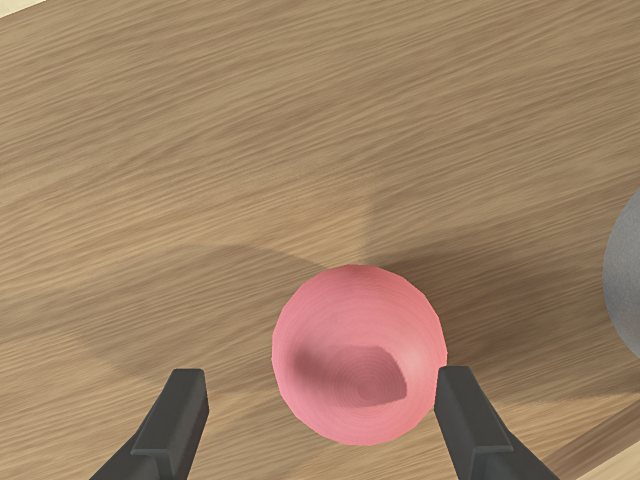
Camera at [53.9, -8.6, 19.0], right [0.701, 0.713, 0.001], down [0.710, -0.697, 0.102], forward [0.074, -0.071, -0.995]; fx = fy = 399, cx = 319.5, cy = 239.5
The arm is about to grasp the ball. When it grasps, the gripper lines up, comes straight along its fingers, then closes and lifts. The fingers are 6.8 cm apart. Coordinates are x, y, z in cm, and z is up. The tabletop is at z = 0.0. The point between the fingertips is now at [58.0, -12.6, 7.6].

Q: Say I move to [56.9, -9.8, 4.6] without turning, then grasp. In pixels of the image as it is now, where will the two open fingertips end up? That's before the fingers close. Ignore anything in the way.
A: [259, 280] and [445, 278]

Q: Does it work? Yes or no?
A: No
